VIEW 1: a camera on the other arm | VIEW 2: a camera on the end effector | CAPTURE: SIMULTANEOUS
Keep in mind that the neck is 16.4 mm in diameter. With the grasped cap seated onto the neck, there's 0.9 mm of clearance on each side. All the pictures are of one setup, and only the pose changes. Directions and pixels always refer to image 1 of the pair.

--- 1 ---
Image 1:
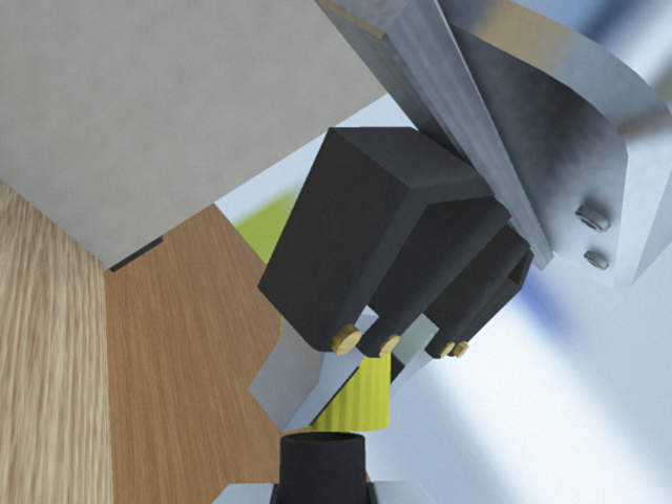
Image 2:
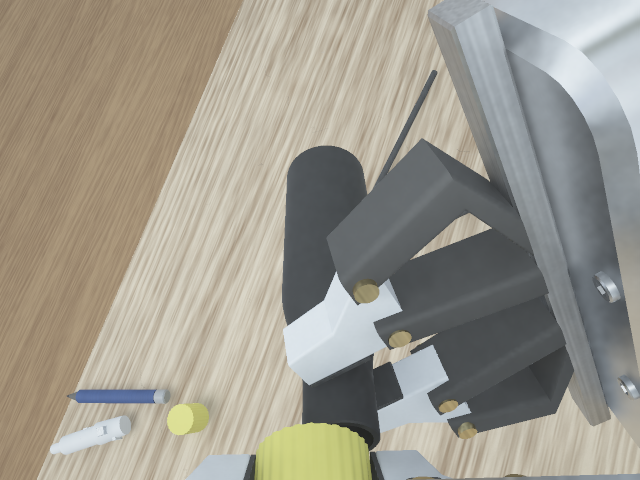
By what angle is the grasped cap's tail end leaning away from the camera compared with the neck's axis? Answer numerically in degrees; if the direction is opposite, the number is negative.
-3
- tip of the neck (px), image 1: (322, 436)

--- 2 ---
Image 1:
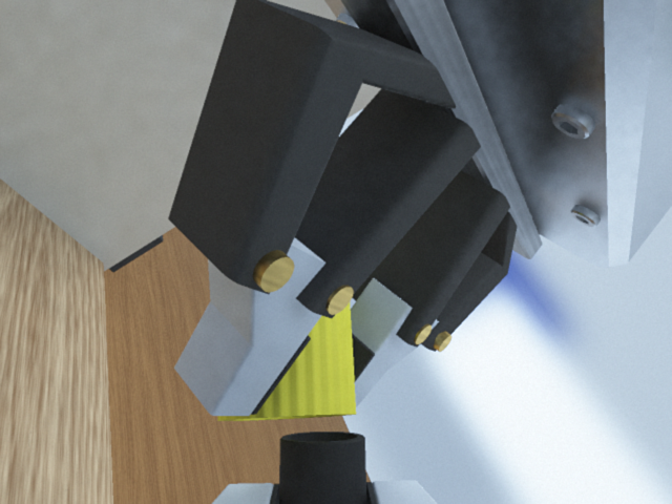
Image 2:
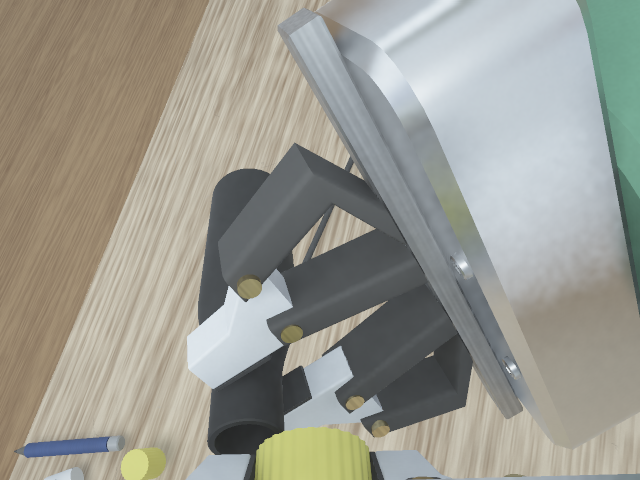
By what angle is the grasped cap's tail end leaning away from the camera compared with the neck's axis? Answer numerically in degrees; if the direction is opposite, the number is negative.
6
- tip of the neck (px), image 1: (322, 436)

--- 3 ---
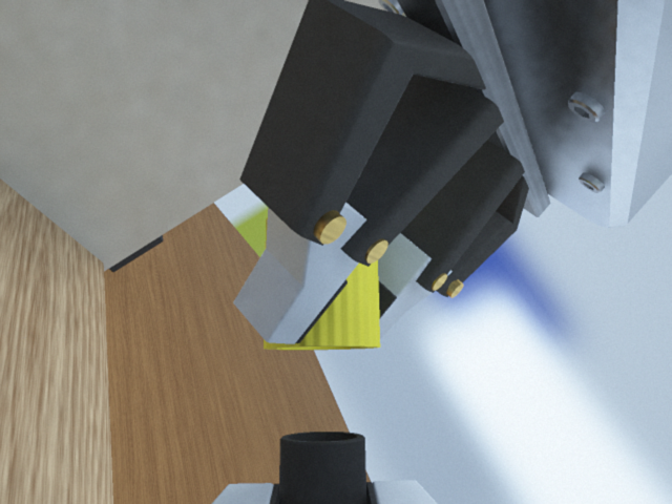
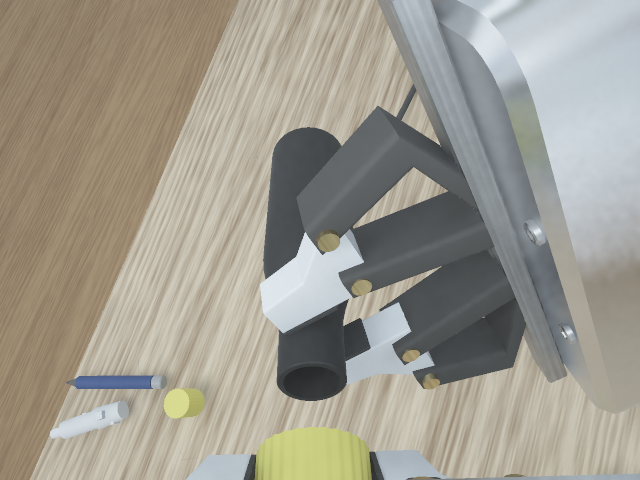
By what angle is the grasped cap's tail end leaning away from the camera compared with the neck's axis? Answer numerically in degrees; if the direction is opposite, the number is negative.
0
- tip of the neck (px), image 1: (322, 436)

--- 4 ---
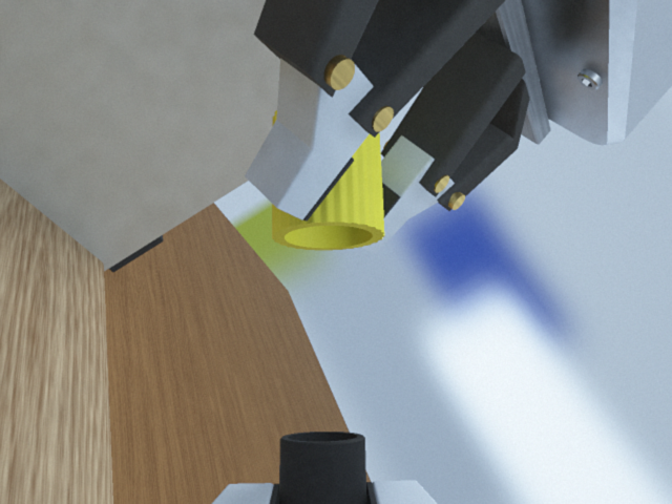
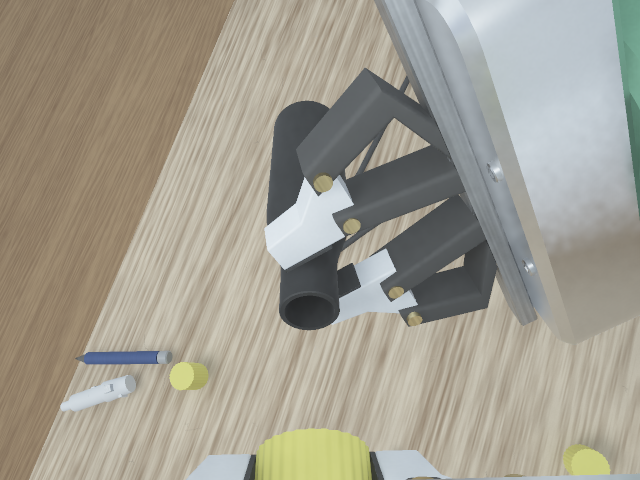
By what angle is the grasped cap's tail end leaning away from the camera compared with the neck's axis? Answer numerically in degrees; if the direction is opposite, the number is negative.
0
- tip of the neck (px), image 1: (322, 436)

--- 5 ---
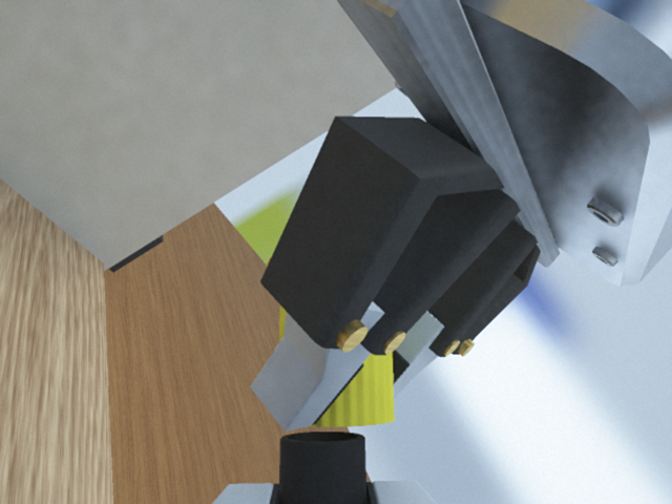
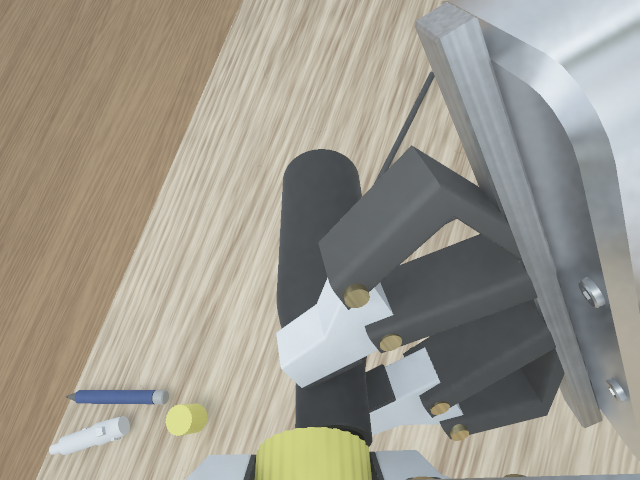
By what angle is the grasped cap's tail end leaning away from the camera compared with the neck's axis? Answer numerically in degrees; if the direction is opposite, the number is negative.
0
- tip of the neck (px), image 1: (322, 436)
